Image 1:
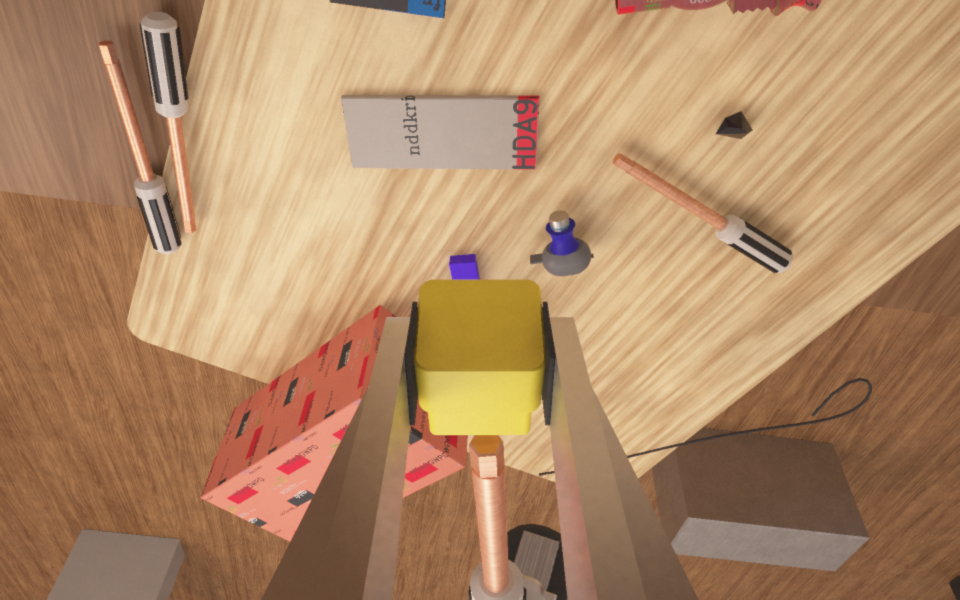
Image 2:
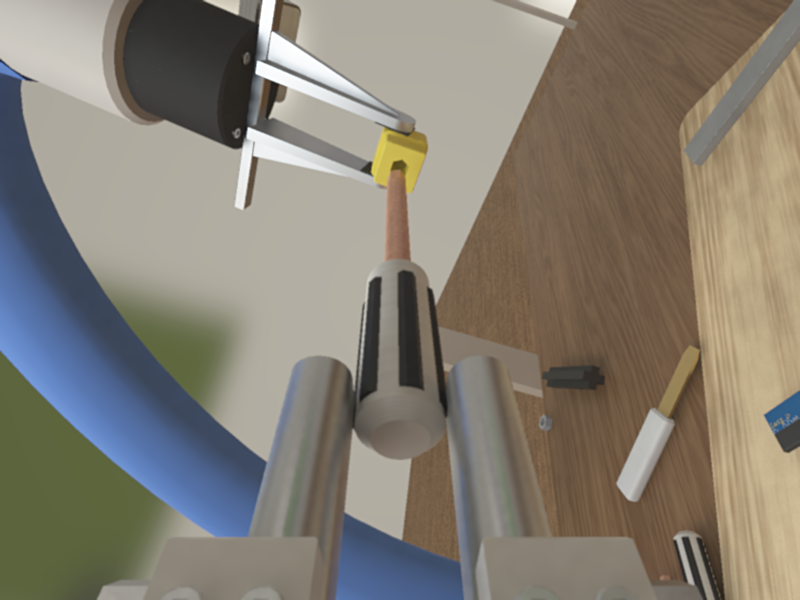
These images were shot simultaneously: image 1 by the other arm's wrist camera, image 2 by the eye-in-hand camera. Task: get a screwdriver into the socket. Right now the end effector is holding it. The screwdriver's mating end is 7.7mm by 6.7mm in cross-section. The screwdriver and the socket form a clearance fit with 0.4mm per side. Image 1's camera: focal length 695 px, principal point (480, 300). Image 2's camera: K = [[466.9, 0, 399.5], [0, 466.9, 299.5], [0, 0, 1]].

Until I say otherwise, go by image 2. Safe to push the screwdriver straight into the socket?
Not yet. Tilt the screwdriver's back end 2.5° further from the camera, pivoting on its tip. Turn it 3.7° anticlockwise, as seen from its back end. Move the screwdriver 1.3 mm to the right and 1.9 mm further from the camera. Then push it straight in.
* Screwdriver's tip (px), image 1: (486, 442)
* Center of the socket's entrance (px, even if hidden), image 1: (479, 396)
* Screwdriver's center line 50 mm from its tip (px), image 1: (493, 536)
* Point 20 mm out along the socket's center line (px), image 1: (479, 445)
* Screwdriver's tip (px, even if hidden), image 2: (396, 177)
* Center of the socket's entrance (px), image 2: (399, 168)
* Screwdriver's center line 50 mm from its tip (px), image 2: (397, 229)
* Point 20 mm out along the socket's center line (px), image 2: (399, 186)
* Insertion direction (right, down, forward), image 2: [0.00, -0.59, 0.80]
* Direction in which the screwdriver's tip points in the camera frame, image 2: [-0.01, -0.56, 0.83]
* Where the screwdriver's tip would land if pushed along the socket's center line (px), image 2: (396, 164)
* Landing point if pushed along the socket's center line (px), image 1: (486, 403)
